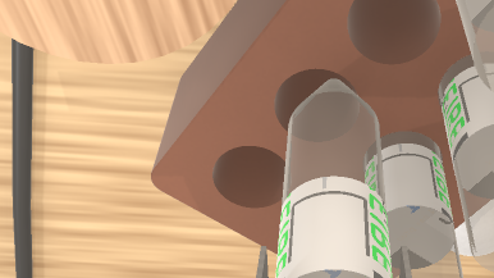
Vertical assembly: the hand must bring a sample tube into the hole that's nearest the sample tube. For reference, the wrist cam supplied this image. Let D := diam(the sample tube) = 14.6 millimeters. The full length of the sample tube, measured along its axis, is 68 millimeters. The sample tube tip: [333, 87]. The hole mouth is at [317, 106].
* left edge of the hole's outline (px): [274, 106]
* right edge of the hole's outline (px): [359, 107]
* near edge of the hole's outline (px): [317, 68]
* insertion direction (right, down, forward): [0.00, -0.67, 0.74]

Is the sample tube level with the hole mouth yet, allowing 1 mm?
yes
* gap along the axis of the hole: 0.0001 m
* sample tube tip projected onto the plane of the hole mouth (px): [333, 87]

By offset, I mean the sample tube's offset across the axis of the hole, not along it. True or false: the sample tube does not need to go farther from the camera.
False

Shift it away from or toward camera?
Away

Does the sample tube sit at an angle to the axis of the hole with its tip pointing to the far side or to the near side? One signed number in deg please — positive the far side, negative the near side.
0

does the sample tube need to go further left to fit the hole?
yes

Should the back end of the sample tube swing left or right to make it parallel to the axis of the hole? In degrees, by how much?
0 degrees
